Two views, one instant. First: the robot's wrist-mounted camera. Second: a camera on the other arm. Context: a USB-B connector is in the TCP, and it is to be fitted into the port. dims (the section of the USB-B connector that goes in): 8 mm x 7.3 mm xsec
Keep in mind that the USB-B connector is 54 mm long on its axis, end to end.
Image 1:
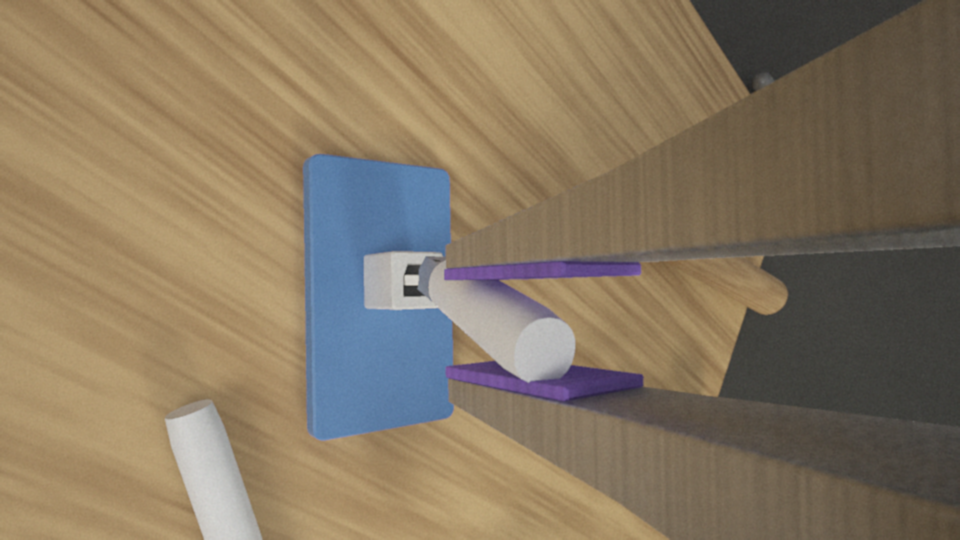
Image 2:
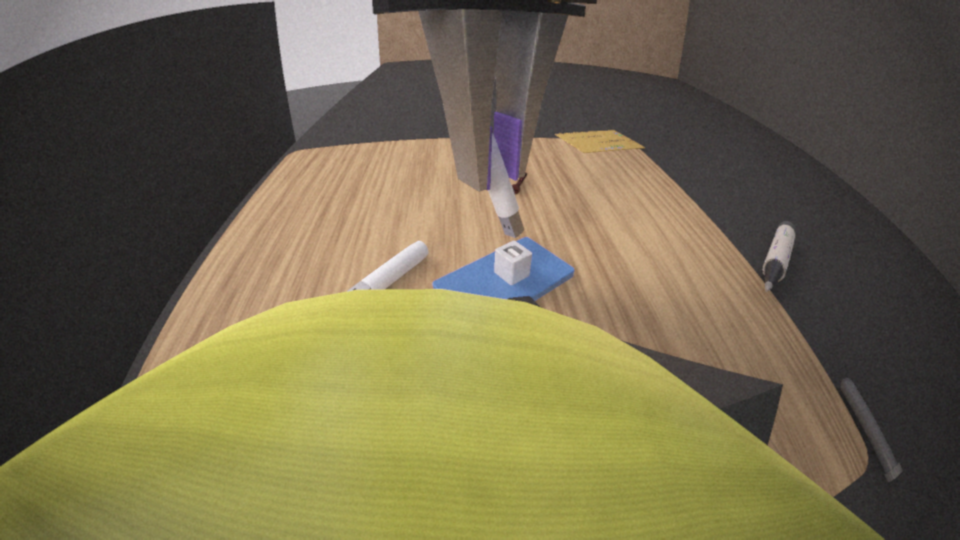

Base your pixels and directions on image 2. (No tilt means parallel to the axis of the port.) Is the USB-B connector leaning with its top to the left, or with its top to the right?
Top to the left
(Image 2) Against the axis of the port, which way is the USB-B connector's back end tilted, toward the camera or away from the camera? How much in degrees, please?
1.8° away
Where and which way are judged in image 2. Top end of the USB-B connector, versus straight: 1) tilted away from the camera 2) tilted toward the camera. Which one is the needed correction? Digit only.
2
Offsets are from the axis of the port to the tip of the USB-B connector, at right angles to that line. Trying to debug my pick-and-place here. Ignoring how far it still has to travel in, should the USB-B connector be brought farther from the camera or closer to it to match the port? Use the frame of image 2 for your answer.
Closer
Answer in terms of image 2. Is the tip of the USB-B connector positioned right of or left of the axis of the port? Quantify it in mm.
0.1 mm right
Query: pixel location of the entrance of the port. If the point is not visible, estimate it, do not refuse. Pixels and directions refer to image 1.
(419, 280)
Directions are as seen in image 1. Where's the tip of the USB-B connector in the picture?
(436, 272)
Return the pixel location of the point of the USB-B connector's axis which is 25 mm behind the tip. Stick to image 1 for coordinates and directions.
(474, 300)
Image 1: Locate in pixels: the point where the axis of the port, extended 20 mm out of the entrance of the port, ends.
(468, 278)
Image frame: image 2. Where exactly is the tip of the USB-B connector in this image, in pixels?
(515, 232)
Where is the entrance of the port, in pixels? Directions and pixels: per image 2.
(513, 250)
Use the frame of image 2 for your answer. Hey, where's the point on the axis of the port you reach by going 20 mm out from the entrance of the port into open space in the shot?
(516, 216)
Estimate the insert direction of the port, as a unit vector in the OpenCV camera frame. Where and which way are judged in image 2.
[-0.01, 0.76, 0.65]
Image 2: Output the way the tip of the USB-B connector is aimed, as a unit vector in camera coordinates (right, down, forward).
[0.33, 0.76, 0.55]
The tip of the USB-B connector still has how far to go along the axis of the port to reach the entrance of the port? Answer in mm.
9.7 mm
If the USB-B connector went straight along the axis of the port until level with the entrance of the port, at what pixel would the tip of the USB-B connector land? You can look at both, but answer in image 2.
(514, 248)
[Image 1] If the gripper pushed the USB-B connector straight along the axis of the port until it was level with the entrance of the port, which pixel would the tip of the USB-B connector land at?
(414, 273)
